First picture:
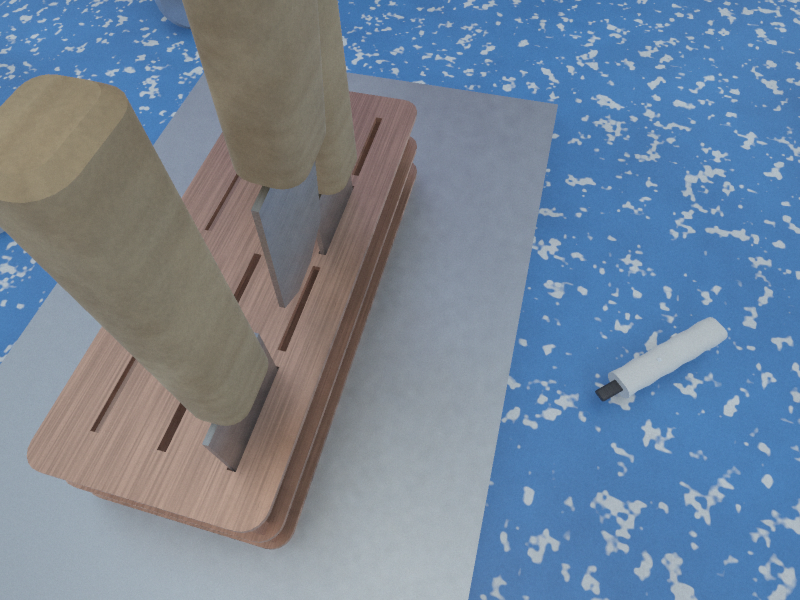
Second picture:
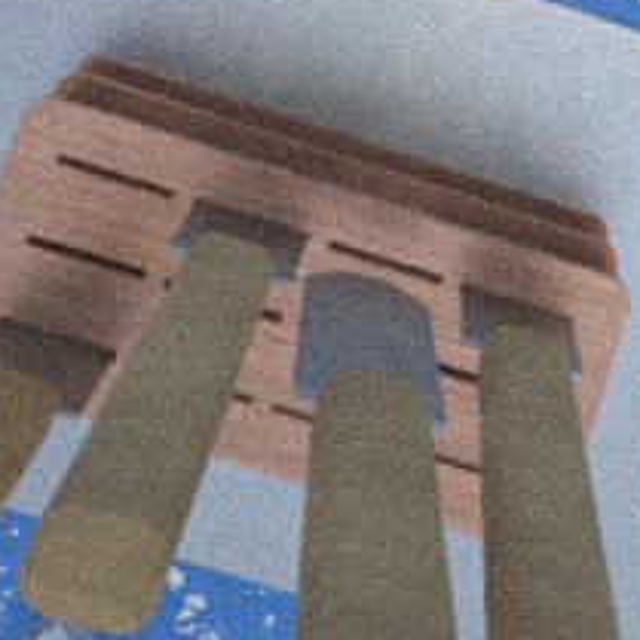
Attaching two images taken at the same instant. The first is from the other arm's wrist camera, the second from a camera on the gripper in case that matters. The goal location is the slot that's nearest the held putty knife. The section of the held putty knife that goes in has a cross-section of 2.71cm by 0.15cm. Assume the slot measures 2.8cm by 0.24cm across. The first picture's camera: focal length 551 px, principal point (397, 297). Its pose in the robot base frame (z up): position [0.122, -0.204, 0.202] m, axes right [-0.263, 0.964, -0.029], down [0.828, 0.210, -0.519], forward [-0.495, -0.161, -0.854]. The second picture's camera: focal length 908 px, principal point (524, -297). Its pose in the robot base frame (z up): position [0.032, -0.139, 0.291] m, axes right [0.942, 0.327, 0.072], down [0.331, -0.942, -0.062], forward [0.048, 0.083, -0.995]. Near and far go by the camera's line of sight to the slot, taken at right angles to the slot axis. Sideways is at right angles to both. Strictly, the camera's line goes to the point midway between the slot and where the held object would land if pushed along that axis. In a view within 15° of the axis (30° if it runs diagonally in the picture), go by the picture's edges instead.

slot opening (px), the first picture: (299, 306)
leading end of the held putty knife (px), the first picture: (303, 275)
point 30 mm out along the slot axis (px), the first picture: (276, 241)
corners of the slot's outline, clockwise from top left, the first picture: (312, 265), (320, 267), (285, 351), (277, 349)
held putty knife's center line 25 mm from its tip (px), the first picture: (294, 223)
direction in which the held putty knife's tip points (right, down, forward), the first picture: [-0.07, 0.43, 0.90]
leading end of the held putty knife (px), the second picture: (367, 277)
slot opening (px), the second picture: (385, 263)
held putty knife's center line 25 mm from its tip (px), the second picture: (368, 336)
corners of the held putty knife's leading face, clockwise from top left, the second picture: (347, 269), (388, 281), (387, 284), (346, 273)
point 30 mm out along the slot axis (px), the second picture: (373, 345)
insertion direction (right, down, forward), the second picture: [-0.07, 0.06, 1.00]
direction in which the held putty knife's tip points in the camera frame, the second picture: [-0.18, 0.15, 0.97]
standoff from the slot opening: 11 mm
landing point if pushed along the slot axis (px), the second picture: (372, 250)
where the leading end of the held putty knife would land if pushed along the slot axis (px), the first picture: (310, 296)

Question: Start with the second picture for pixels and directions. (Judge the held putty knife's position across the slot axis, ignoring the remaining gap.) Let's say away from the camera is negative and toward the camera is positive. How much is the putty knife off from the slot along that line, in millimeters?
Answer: +2 mm

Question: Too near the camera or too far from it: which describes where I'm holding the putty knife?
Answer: Too near the camera.

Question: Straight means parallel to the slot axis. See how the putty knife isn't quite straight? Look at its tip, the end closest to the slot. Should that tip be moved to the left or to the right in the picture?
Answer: Right

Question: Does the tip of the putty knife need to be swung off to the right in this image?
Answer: Yes.

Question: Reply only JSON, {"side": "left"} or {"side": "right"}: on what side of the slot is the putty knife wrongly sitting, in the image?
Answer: {"side": "left"}

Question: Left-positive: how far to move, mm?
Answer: -3 mm

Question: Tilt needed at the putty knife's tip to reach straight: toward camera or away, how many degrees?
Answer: Toward, 6°

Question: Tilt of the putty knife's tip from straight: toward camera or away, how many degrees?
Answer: Away, 6°
